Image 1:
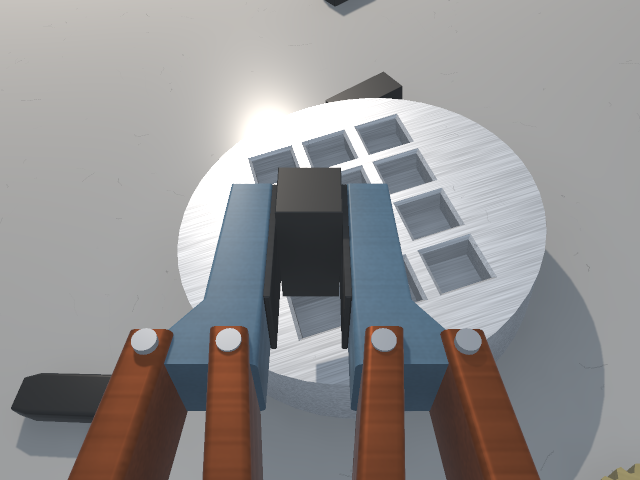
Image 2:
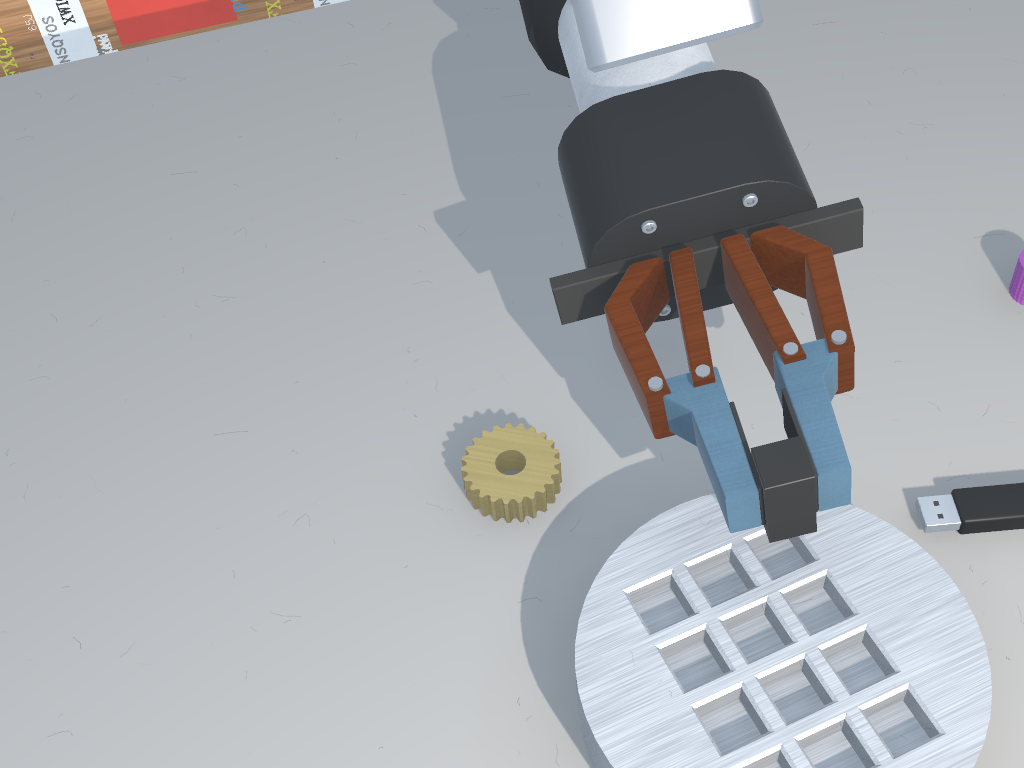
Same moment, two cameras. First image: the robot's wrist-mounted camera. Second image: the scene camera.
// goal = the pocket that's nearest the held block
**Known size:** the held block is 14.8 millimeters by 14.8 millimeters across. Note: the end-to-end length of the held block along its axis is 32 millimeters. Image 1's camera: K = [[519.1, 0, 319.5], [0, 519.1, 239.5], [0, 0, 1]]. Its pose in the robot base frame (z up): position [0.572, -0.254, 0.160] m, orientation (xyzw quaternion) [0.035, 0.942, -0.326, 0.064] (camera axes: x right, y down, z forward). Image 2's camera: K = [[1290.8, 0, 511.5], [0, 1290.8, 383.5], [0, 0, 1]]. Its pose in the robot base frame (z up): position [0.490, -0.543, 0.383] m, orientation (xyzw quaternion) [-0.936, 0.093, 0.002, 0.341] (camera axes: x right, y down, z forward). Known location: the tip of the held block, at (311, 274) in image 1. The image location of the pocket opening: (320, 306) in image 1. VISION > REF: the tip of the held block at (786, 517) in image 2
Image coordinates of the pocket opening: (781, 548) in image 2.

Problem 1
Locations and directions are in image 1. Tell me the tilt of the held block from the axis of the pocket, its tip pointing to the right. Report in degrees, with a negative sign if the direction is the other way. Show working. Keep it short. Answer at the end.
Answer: Tip at (311, 274)
30 mm back along its center line: (309, 196)
If it were straight, that would be at (290, 201)
The difference has a component of 19.7 px to the right
At about 4.37 px/mm, that's 19.7 / 4.37 = 4.5 mm
Its tail end leans asin(4.5 / 30) = 9° that way, so its tip points to the left
Answer: -9
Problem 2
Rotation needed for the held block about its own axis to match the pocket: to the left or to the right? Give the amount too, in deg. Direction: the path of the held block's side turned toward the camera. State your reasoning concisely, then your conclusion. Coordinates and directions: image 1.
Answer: Across its tip, its midline runs from (284, 274) to (338, 274)
Matched to the pocket, that would run from (284, 280) to (336, 268)
So it's rolled about 15° to the left
Answer: Right, 15 deg
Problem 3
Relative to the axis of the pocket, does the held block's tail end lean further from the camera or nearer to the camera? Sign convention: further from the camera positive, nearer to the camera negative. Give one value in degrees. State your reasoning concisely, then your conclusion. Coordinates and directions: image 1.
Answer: Tip at (311, 274)
30 mm back along its center line: (309, 196)
If it were straight, that would be at (290, 201)
The difference has a component of 0.7 px further from the camera
At about 3.17 px/mm, that's 0.7 / 3.17 = 0.2 mm
Its tail end leans asin(0.2 / 30) = 0° that way
Answer: 0
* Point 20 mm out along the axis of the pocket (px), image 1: (309, 268)
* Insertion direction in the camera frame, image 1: [0.14, 0.61, 0.78]
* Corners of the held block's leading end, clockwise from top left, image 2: (756, 503), (802, 491), (817, 531), (769, 543)
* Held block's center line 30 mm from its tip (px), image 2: (782, 466)
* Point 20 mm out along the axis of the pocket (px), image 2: (787, 513)
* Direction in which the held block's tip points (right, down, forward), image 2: [0.20, 0.57, 0.79]
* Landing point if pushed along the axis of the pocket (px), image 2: (781, 548)
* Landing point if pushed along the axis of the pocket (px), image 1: (320, 307)
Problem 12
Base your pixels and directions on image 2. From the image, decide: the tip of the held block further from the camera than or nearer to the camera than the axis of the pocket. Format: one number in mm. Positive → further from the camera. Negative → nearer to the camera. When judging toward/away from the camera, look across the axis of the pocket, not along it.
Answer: 0.2
